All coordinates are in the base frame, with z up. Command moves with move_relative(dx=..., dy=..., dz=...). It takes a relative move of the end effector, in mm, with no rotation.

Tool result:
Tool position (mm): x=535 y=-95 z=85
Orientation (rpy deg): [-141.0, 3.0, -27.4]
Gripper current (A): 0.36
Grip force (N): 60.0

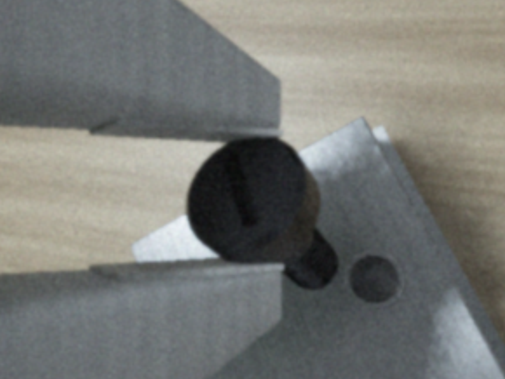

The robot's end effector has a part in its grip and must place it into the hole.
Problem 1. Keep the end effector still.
move_relative(dx=0, dy=0, dz=0)
